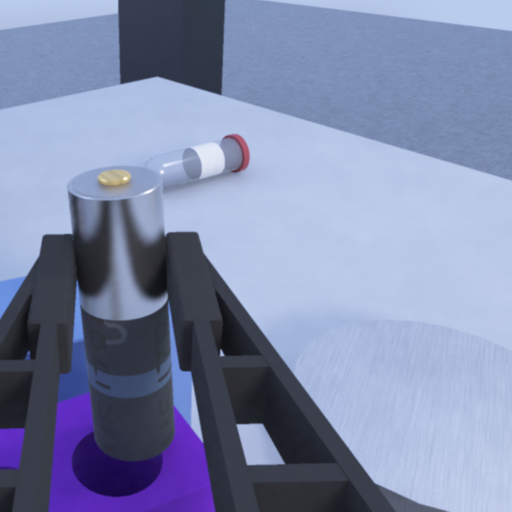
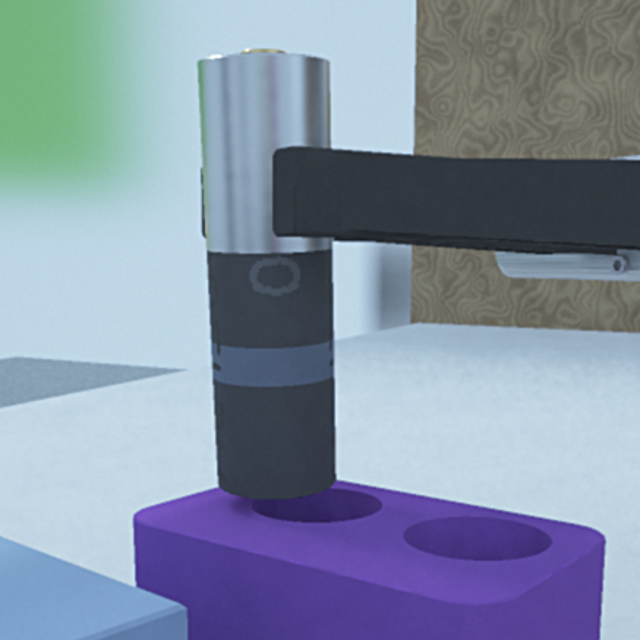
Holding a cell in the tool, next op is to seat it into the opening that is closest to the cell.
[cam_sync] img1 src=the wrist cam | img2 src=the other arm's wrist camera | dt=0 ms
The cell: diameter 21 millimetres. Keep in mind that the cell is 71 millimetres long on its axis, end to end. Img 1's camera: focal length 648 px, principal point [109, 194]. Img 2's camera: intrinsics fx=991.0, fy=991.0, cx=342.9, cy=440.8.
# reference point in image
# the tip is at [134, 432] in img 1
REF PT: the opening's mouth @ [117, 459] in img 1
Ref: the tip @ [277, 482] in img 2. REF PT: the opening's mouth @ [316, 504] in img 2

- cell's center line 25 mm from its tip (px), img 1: [128, 351]
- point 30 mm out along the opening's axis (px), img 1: [113, 364]
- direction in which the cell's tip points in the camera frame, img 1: [0.08, 0.93, 0.37]
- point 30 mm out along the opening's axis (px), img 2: [316, 333]
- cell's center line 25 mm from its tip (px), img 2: [272, 341]
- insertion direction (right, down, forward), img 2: [0.00, 0.98, 0.20]
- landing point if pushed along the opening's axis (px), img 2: [277, 501]
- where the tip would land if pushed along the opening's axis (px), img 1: [134, 442]

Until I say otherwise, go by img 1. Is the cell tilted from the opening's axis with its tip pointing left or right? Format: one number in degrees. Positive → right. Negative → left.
3

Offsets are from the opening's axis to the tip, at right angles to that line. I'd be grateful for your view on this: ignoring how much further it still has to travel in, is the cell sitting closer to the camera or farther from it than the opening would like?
farther

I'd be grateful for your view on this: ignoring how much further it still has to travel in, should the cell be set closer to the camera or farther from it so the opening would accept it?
closer

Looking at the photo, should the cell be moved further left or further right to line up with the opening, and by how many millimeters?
Further left, 5 mm

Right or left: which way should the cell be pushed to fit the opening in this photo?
It should be pushed to the left.

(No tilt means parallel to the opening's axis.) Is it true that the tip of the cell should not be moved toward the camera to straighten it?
Yes

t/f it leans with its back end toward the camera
false

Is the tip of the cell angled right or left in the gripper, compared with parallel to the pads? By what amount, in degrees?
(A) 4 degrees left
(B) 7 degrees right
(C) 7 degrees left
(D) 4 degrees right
D

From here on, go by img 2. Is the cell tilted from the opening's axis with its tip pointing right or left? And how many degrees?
right, 1 degree

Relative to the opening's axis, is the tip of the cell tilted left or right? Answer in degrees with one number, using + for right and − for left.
1
